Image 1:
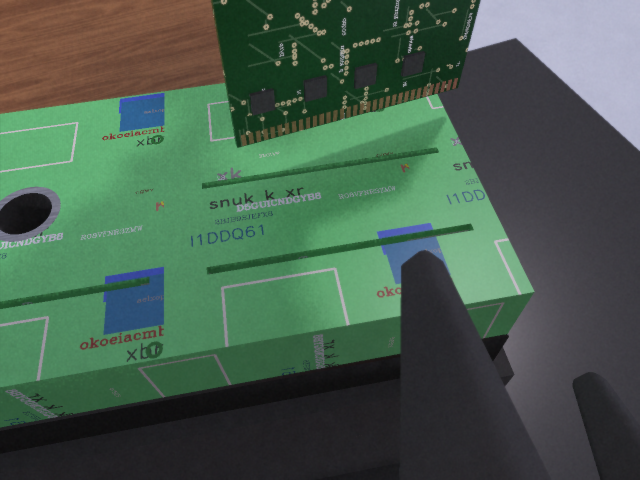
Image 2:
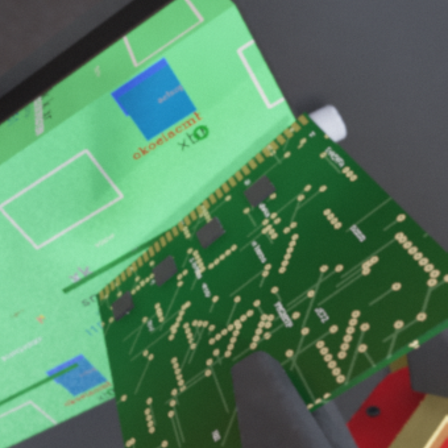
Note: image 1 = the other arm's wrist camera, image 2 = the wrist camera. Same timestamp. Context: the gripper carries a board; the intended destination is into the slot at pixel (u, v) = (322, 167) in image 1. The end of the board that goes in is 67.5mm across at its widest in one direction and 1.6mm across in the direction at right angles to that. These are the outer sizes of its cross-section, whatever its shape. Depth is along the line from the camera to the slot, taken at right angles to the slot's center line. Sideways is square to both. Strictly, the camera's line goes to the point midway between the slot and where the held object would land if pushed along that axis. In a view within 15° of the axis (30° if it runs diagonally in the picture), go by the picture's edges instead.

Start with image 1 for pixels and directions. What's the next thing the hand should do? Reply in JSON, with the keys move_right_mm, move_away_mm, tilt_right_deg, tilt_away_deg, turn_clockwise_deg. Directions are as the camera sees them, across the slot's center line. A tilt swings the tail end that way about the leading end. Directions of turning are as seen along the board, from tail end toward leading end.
{"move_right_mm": -8.6, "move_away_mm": -10.7, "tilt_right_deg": -2, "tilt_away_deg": -2, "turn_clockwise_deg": 12}
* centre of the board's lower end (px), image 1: [352, 115]
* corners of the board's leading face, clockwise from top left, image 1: [240, 143], [451, 86], [454, 89], [242, 147]
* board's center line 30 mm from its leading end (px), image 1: [359, 11]
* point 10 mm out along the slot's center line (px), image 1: [321, 141]
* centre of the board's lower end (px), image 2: [192, 213]
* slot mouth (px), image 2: [165, 234]
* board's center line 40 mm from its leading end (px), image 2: [242, 318]
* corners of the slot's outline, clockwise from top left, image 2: [63, 288], [278, 166], [282, 172], [67, 293]
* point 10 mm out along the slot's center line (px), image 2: [172, 256]
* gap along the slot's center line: 9.6 mm
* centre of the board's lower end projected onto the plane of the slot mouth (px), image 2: [184, 192]
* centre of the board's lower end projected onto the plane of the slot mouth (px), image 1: [352, 140]
